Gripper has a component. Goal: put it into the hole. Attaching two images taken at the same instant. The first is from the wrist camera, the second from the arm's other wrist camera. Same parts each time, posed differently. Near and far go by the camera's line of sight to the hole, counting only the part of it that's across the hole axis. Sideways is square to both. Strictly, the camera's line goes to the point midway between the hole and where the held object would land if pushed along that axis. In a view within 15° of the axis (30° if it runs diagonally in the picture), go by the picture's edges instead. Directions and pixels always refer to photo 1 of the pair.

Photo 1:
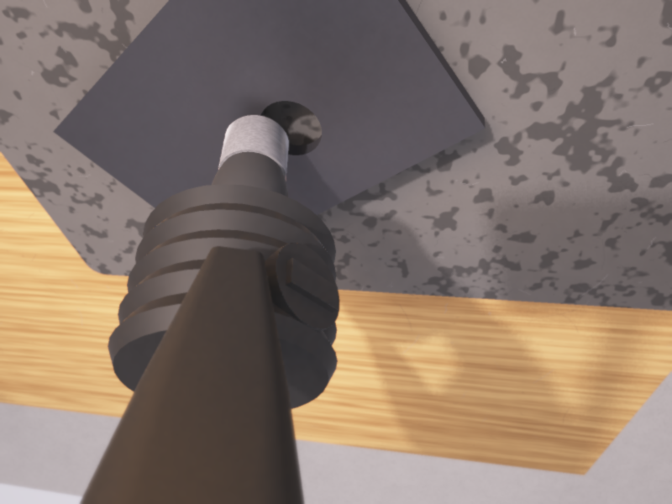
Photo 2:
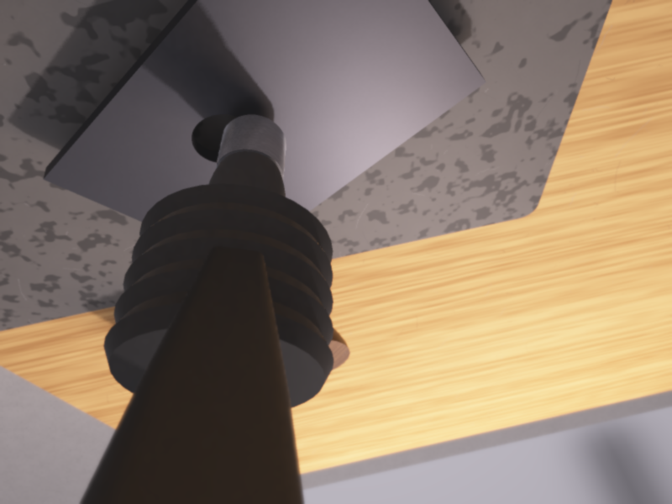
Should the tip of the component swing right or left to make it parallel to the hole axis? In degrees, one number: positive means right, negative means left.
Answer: 10

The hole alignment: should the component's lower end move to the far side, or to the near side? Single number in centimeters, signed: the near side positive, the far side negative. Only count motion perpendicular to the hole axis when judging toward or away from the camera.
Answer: 0.61
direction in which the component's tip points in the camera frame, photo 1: [-0.01, -0.78, 0.62]

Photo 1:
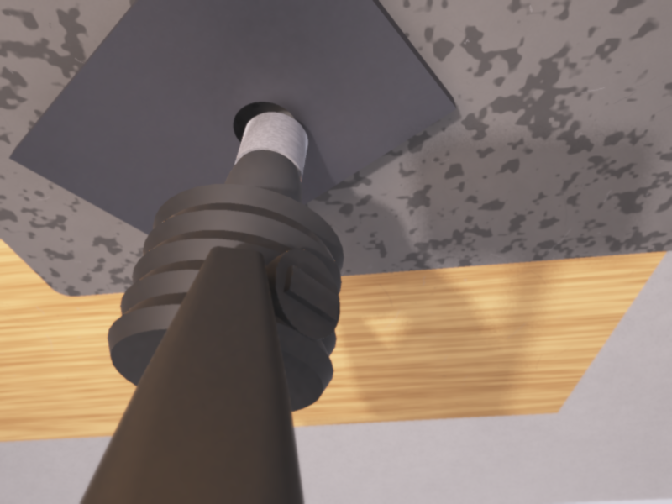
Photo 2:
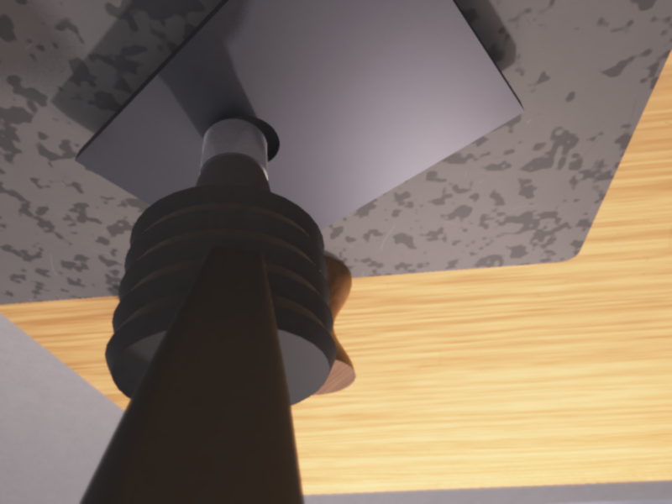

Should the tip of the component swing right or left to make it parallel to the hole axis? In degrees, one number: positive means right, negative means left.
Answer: -5

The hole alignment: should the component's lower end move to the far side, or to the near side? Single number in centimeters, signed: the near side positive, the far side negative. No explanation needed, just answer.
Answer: 0.05
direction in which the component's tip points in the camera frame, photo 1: [0.08, -0.79, 0.61]

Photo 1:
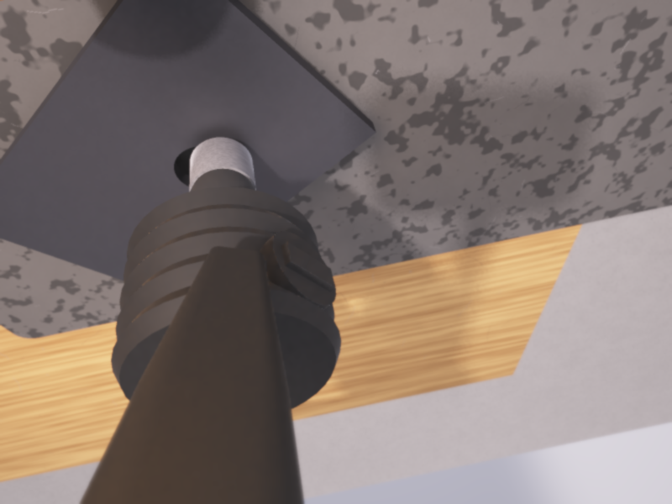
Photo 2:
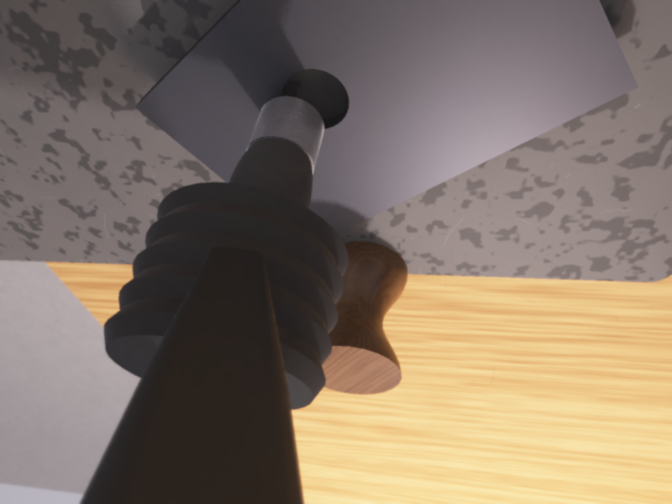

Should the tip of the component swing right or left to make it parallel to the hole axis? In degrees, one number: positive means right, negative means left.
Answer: 0

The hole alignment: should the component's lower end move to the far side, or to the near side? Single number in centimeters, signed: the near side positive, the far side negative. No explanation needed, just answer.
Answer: -0.67
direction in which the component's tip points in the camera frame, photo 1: [-0.19, -0.70, 0.69]

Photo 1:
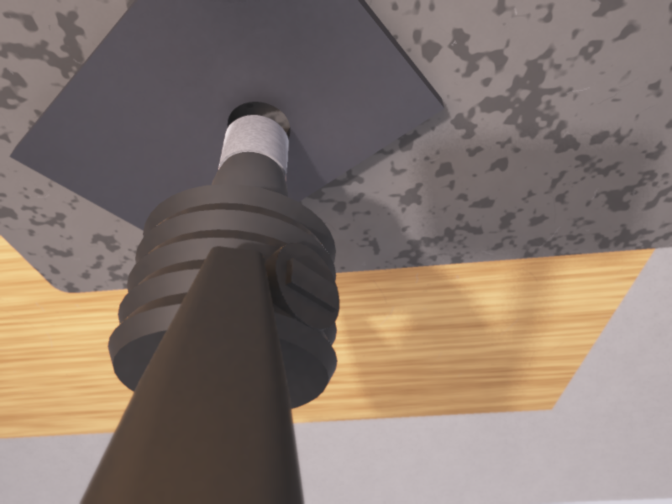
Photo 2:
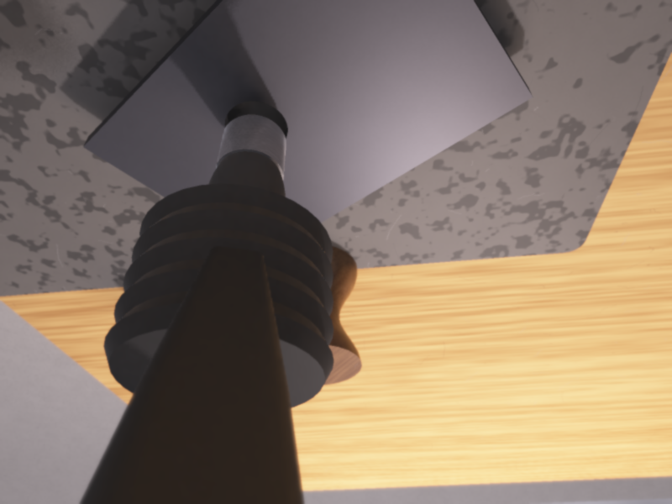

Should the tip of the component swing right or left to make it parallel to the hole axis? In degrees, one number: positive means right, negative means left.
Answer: 0

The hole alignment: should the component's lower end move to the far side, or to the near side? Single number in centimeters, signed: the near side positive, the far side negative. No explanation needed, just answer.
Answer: 0.00
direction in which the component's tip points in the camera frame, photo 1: [-0.01, -0.78, 0.62]
